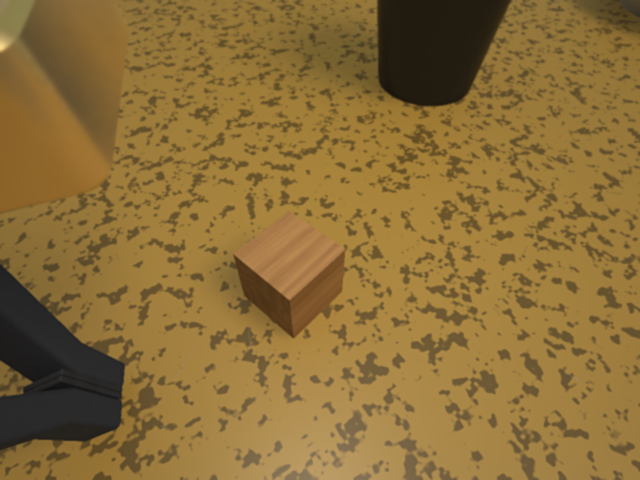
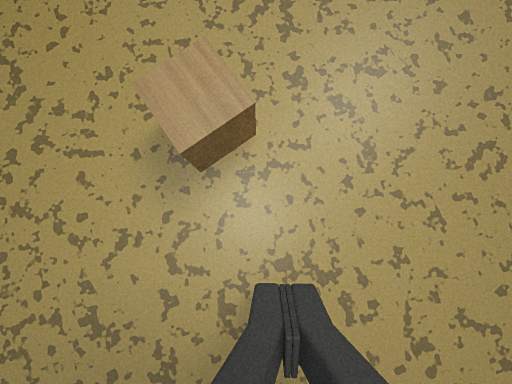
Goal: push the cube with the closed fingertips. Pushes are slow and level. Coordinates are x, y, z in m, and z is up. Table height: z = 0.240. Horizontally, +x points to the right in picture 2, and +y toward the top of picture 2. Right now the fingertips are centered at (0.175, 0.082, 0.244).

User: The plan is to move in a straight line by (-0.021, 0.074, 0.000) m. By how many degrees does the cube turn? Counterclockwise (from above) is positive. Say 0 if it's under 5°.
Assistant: 17
